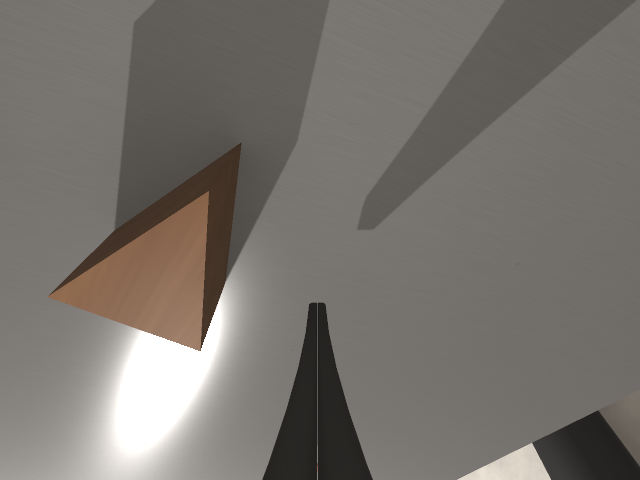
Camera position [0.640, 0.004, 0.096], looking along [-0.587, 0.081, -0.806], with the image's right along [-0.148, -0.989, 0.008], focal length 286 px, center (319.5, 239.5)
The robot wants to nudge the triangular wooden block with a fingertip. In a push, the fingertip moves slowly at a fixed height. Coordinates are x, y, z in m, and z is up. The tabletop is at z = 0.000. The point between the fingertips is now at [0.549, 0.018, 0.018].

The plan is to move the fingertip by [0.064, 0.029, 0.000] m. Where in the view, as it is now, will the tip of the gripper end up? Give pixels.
[183, 174]

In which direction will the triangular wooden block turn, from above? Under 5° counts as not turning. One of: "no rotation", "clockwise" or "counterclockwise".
counterclockwise

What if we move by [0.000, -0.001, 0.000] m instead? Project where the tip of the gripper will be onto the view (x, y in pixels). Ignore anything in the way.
[319, 308]

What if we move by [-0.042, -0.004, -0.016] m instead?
[335, 335]
